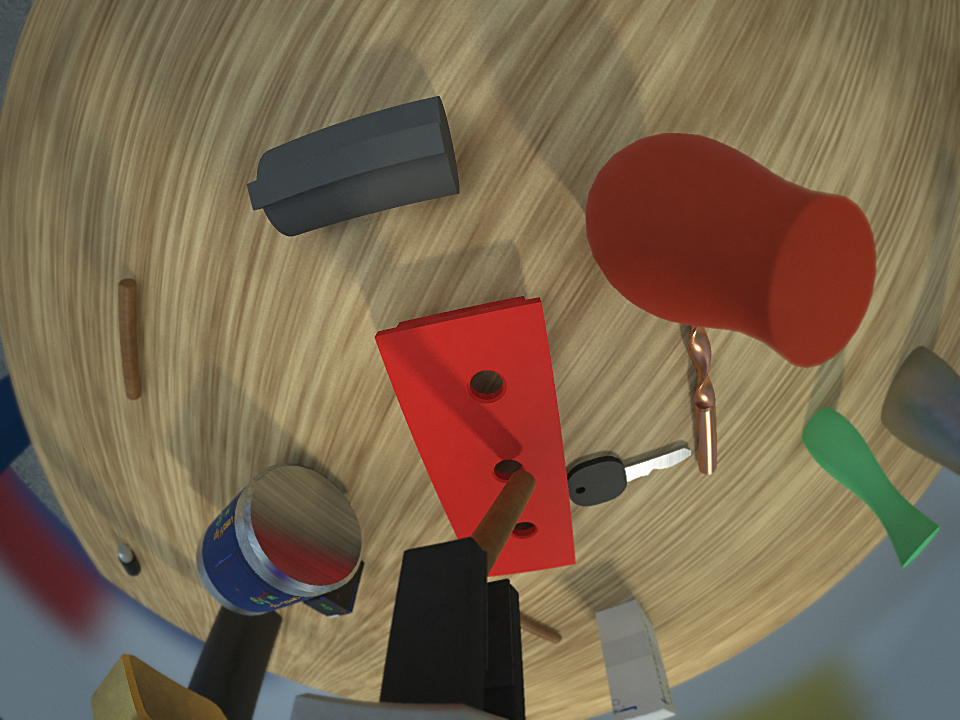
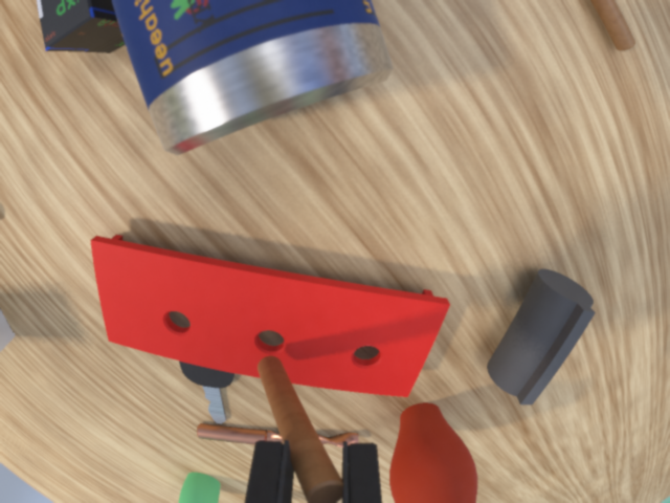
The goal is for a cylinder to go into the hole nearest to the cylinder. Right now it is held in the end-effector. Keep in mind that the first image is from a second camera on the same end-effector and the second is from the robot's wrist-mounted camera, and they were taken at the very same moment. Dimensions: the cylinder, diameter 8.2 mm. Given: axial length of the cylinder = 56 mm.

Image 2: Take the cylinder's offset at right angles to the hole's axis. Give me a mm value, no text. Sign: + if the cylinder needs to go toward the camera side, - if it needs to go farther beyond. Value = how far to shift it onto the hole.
4.4

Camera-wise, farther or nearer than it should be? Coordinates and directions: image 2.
Farther

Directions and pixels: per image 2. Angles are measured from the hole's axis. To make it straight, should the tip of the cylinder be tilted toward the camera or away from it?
The tip should be tilted 20° toward the camera.

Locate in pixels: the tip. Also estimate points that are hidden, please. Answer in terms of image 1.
(523, 481)

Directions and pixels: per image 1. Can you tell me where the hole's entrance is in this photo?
(508, 471)

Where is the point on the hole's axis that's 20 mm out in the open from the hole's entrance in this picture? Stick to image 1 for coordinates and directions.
(511, 520)

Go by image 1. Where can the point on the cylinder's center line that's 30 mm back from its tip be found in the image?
(487, 541)

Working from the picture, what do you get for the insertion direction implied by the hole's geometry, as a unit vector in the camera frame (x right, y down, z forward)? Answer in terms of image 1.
[0.00, -0.44, 0.90]

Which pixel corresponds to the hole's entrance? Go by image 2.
(270, 342)

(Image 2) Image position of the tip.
(269, 366)

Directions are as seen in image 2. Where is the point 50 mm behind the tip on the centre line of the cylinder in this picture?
(317, 474)

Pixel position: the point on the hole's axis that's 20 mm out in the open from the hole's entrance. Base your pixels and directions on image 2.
(260, 387)

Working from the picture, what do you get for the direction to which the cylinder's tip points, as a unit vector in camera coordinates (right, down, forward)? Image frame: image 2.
[-0.35, -0.17, 0.92]

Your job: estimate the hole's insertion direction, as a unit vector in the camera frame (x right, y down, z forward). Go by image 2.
[0.00, -0.44, 0.90]

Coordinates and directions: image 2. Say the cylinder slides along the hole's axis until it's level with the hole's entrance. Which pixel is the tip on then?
(272, 353)

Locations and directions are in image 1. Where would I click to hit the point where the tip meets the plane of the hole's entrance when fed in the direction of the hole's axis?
(522, 466)
